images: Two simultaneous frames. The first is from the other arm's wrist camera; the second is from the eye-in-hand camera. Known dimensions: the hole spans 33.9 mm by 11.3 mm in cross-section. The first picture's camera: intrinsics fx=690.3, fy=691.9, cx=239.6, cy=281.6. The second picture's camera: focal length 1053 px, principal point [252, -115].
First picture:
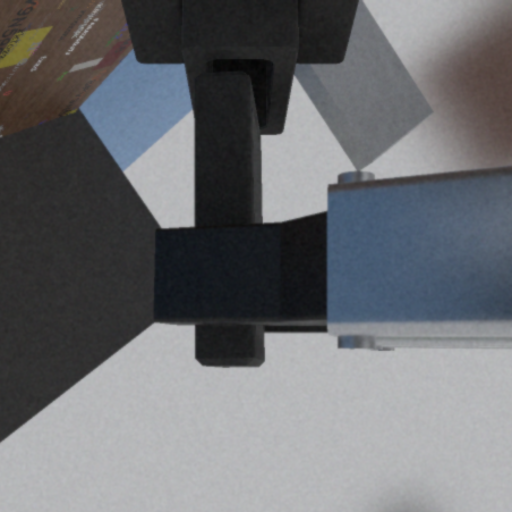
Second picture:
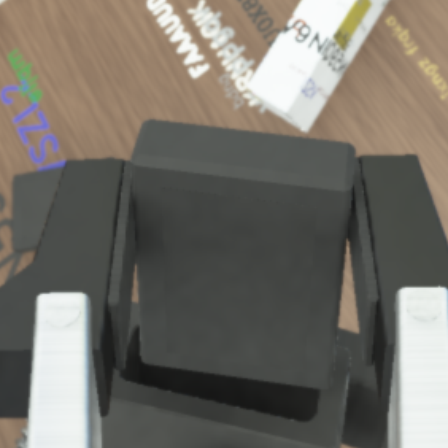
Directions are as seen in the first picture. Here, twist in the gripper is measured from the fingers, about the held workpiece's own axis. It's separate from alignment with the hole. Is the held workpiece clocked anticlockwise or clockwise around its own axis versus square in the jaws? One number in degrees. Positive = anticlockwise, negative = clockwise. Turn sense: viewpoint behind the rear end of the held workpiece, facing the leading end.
-9
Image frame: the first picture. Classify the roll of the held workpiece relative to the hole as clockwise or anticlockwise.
anticlockwise
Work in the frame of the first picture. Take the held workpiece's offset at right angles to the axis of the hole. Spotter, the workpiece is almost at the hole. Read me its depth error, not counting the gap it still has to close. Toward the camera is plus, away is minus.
+2.6 mm
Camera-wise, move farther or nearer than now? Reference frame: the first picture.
Farther
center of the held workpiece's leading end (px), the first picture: [231, 106]
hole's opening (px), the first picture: [240, 99]
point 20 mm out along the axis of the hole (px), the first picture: [240, 200]
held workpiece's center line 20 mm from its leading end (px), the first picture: [232, 210]
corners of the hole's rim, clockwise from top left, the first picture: [206, 59], [273, 59], [266, 129], [214, 129]
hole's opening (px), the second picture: [221, 369]
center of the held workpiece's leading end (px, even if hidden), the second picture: [238, 355]
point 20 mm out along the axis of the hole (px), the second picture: [221, 291]
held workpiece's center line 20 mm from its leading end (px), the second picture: [240, 277]
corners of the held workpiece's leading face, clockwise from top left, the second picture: [157, 324], [328, 348], [325, 387], [147, 361]
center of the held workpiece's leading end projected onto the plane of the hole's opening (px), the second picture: [238, 364]
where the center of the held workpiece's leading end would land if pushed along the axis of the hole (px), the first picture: [231, 93]
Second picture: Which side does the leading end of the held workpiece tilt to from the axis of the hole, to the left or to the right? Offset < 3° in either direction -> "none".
none
